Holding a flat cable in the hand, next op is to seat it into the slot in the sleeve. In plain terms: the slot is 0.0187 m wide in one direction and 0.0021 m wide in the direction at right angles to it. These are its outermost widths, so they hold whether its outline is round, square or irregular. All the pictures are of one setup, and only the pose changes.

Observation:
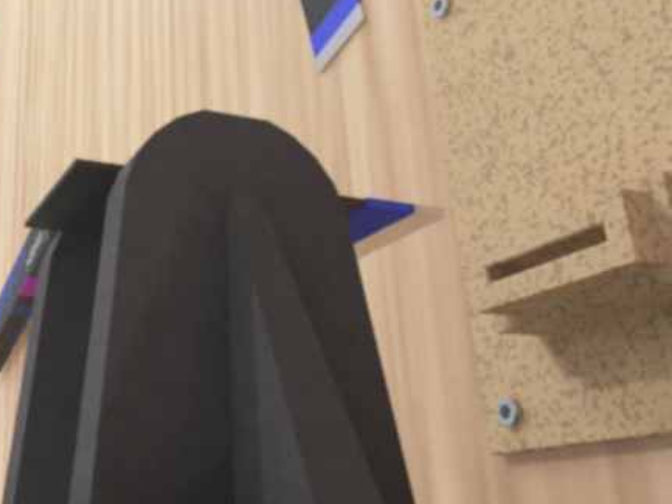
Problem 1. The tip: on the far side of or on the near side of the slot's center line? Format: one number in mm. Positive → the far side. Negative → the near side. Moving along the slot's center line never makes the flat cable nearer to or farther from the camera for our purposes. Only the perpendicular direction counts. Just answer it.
0.0
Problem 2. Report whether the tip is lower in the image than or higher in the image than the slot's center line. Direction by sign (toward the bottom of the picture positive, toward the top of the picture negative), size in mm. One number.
0.0

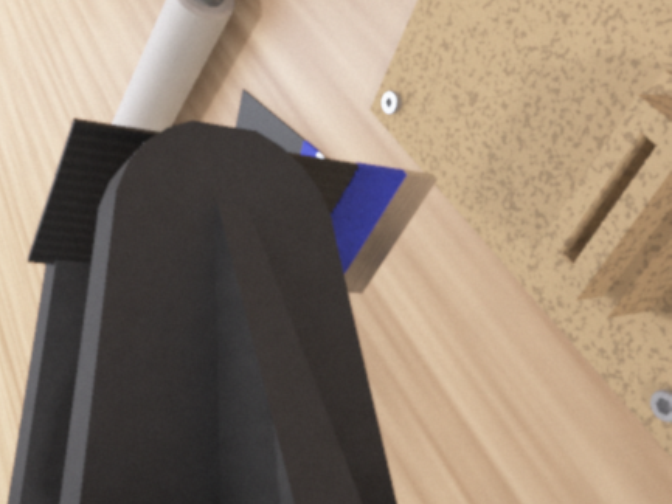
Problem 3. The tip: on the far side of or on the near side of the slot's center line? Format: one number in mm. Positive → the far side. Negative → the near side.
5.6
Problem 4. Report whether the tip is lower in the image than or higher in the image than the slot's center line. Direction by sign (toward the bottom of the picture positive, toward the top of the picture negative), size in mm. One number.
1.7

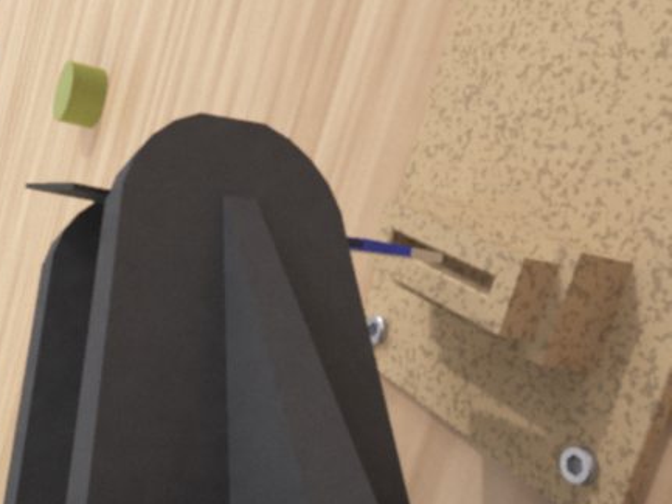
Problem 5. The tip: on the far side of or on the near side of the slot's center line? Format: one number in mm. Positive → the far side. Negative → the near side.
-0.1
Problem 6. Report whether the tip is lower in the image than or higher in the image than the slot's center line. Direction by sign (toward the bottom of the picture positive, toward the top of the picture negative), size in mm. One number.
0.1

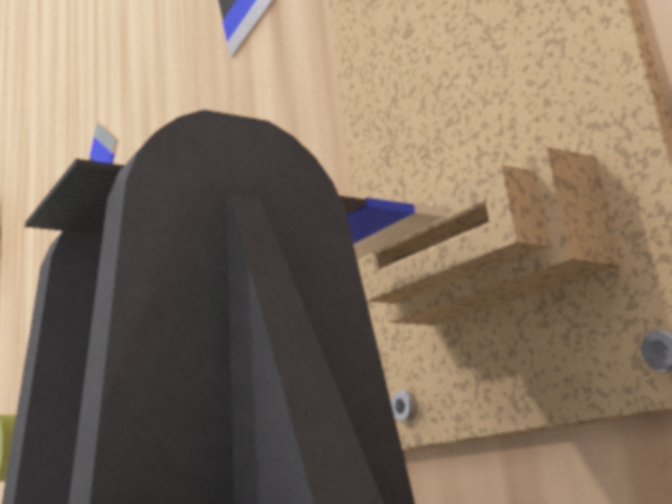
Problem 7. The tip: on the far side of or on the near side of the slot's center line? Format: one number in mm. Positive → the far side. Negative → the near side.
-0.2
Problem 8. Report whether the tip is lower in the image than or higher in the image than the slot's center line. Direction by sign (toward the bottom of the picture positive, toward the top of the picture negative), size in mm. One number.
0.3

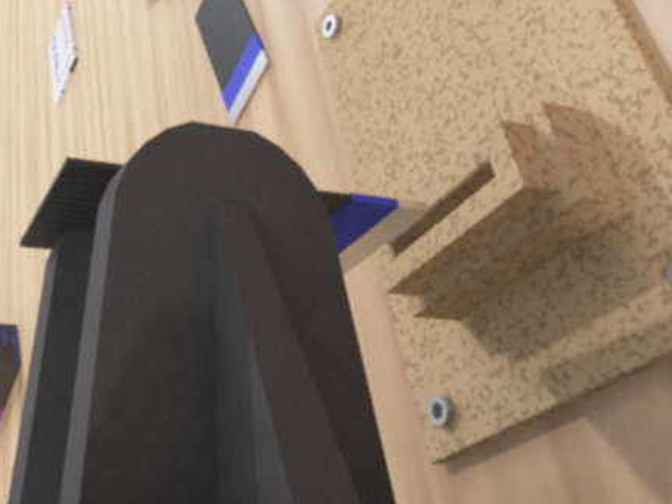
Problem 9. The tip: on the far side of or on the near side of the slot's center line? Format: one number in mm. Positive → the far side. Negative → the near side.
1.9
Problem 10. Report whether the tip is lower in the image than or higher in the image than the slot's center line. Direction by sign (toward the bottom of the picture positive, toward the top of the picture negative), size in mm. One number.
4.3

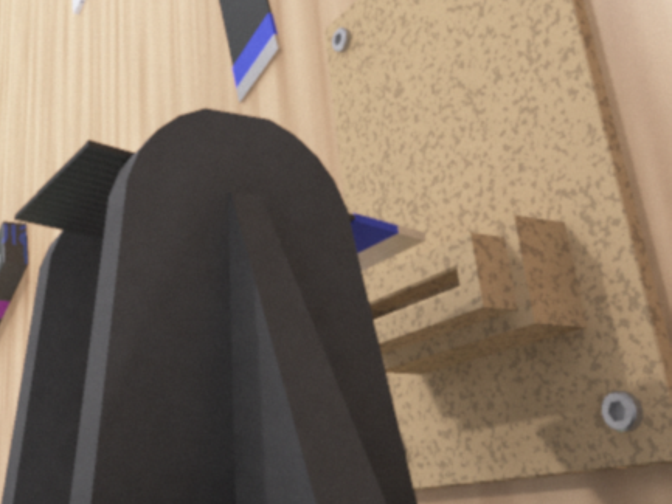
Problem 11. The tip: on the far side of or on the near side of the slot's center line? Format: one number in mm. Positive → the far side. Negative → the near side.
-3.3
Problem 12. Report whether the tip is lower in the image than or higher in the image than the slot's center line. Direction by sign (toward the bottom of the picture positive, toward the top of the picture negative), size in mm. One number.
-3.7

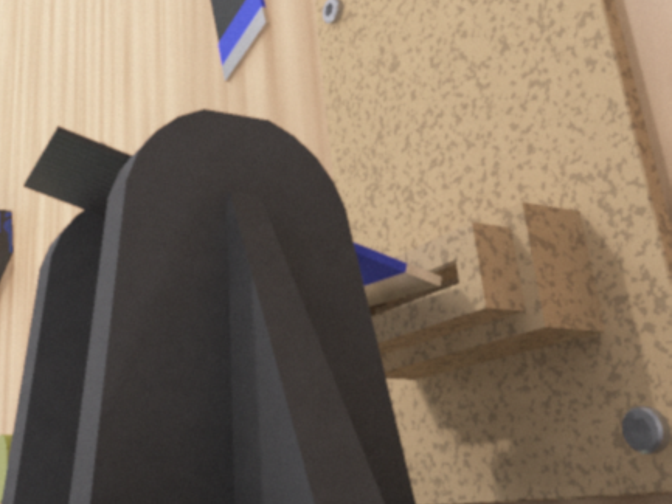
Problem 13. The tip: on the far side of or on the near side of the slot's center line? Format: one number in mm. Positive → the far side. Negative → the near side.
-0.3
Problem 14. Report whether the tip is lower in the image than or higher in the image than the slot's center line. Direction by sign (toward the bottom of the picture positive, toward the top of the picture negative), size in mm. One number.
0.1

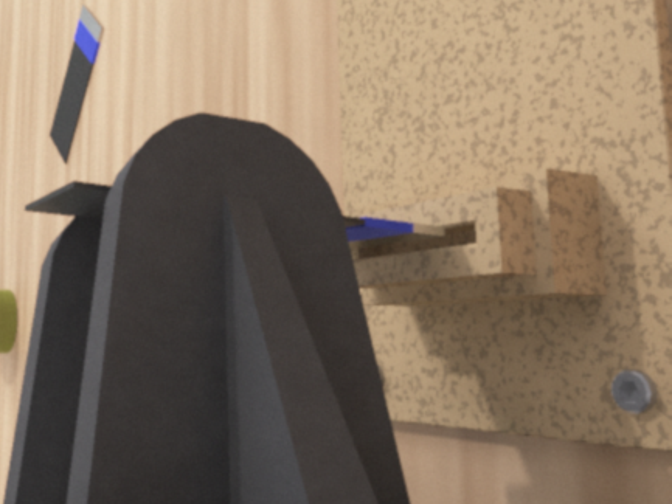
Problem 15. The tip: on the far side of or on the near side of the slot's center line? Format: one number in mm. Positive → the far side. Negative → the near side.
2.2
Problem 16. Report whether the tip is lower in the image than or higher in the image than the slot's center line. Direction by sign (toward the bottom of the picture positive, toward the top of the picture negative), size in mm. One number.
-0.3
